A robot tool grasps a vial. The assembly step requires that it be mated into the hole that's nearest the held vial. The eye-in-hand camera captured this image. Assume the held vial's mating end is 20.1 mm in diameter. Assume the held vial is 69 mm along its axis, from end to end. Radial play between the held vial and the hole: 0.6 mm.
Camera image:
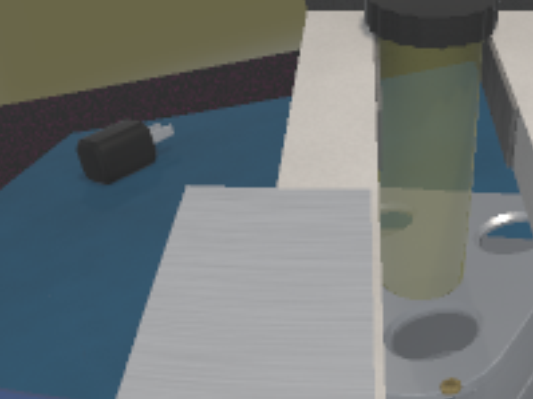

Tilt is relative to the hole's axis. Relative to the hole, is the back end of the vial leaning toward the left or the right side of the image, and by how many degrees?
Toward the right side, 12 degrees
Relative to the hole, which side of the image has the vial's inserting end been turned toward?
Left
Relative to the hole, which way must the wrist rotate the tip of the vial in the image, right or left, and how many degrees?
Right, 12 degrees
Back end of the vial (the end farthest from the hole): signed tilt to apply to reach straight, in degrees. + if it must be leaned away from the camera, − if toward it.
12°
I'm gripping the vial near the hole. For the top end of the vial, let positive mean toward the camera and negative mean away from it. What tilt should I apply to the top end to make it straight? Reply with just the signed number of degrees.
-12
